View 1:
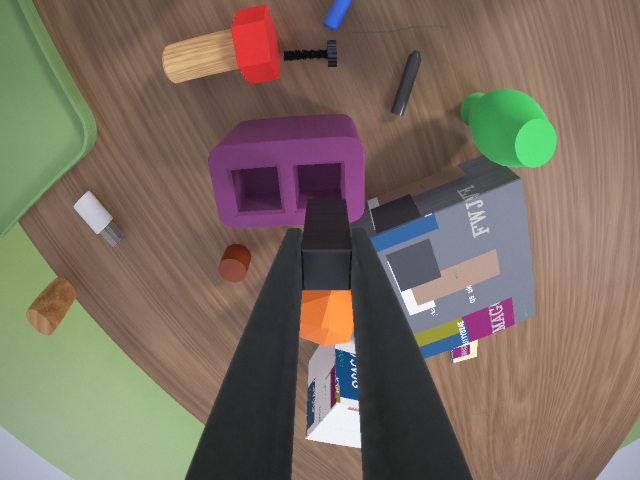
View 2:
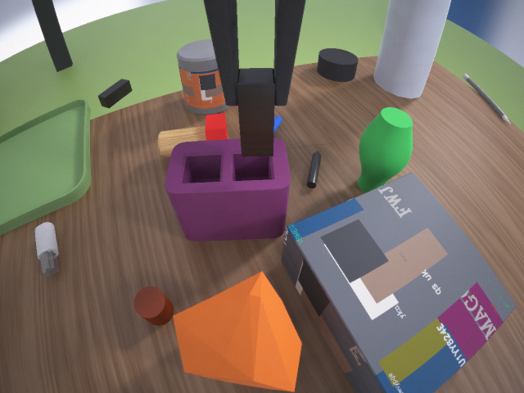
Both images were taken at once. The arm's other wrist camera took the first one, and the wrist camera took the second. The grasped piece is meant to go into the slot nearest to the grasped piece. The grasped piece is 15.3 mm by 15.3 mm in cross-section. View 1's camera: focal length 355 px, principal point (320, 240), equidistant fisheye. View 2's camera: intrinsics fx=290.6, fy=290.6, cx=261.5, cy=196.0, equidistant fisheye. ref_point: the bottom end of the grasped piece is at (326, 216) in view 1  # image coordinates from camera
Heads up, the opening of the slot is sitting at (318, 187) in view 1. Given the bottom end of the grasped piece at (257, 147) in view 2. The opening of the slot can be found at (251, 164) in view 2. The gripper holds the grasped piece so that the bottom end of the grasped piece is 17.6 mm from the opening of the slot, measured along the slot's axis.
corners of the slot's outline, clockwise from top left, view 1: (292, 166), (341, 164), (342, 207), (296, 210)
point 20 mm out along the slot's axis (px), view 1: (317, 207)
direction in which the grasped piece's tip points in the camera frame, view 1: [0.02, -0.49, 0.87]
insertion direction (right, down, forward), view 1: [0.01, -0.52, 0.85]
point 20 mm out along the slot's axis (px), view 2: (250, 137)
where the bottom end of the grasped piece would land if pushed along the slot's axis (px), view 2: (258, 170)
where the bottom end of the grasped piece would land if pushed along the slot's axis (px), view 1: (326, 198)
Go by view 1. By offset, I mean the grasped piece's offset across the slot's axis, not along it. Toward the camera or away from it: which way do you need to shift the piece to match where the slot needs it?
Toward
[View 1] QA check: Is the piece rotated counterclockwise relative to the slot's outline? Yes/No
No
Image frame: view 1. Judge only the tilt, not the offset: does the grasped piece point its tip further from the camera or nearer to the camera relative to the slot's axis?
further
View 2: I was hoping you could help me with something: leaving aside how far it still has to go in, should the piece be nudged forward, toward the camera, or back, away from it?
back
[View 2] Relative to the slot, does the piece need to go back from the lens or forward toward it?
Back from the lens, 5.2 mm.
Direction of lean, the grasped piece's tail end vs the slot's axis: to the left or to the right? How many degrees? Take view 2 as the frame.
0°
